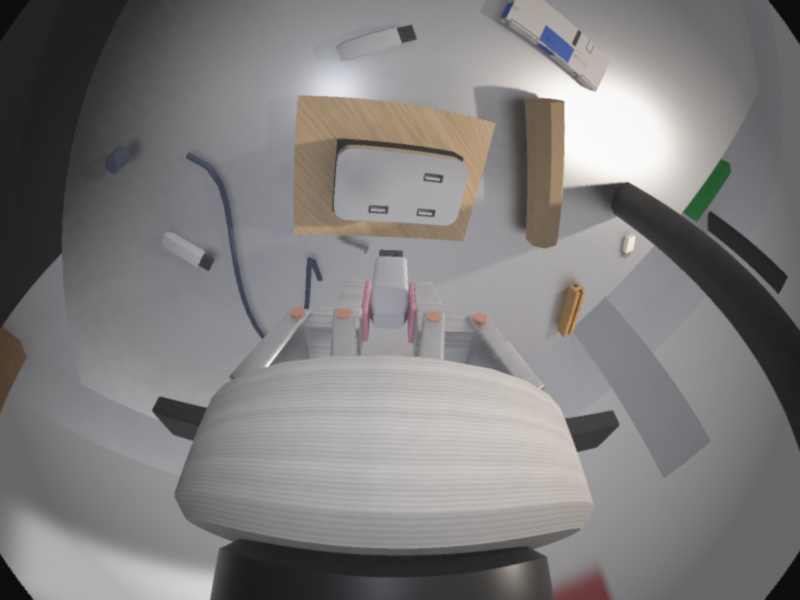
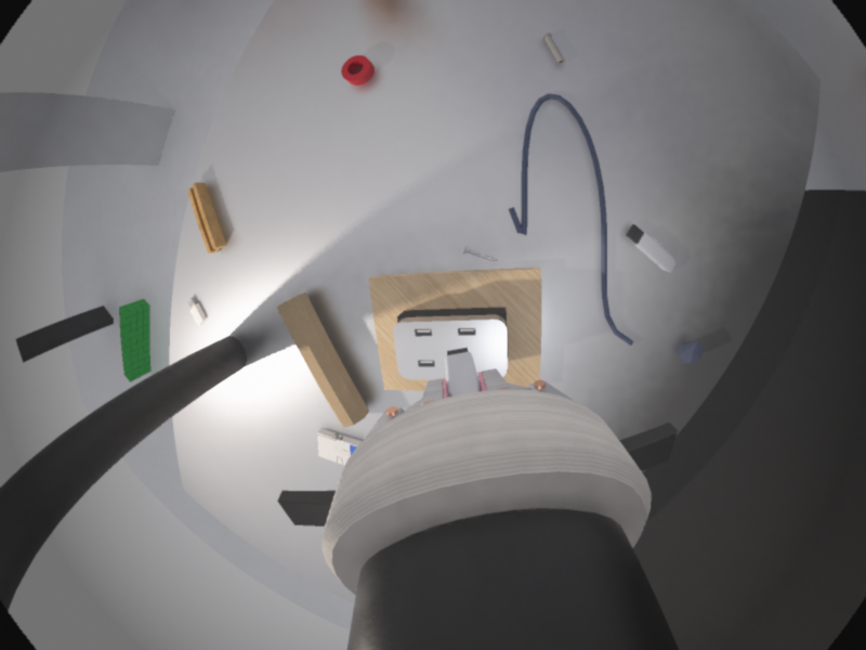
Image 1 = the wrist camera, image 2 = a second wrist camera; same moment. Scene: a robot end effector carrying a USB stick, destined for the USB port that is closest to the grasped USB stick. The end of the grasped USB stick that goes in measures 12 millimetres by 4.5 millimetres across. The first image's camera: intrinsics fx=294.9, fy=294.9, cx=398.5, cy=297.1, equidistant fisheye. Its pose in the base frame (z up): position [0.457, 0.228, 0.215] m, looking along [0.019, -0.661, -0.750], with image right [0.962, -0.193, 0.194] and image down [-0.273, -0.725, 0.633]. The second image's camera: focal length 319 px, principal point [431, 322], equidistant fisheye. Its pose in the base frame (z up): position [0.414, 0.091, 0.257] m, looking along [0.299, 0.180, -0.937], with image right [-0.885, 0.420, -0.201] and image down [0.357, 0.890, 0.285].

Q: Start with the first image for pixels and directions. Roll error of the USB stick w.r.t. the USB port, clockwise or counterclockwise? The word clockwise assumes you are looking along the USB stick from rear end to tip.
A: Counterclockwise
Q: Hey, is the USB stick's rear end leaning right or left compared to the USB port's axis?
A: Left
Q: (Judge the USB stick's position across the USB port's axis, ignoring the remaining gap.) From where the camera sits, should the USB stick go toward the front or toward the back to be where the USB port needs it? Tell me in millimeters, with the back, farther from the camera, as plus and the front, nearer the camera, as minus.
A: -3.6 mm
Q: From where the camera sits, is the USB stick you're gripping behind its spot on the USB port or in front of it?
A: Behind
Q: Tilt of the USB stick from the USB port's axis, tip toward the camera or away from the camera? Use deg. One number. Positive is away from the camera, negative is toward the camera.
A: 7.2
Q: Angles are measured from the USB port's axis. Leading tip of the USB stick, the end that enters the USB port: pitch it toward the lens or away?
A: Toward the lens
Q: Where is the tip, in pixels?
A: [391, 253]
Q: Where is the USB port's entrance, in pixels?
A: [378, 209]
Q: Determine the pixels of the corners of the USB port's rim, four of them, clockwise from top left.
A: [369, 205], [388, 206], [387, 213], [368, 212]
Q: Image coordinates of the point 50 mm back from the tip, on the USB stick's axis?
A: [388, 315]
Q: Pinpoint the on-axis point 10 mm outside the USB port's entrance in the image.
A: [380, 215]
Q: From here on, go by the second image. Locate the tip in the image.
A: [457, 352]
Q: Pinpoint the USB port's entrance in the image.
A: [466, 331]
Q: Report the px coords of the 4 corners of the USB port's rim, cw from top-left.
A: [457, 328], [475, 328], [475, 335], [458, 335]
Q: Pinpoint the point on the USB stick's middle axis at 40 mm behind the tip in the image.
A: [463, 387]
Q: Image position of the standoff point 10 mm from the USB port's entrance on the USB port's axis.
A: [465, 336]
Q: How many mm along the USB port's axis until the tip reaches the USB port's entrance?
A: 49.9 mm
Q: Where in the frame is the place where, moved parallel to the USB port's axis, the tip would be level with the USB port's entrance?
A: [466, 326]
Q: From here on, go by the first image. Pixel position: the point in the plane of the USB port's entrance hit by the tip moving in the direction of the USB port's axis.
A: [377, 214]
